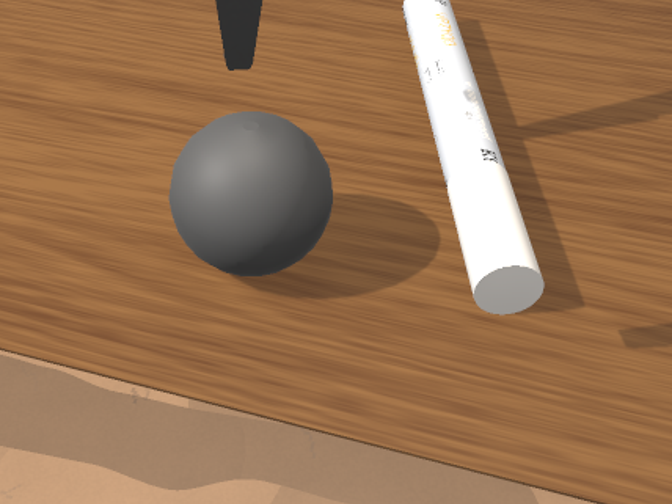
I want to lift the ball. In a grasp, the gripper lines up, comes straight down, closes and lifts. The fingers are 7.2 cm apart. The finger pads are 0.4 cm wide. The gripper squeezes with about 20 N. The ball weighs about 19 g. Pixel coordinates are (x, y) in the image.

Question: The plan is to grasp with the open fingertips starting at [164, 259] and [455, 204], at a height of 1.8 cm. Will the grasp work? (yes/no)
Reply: no
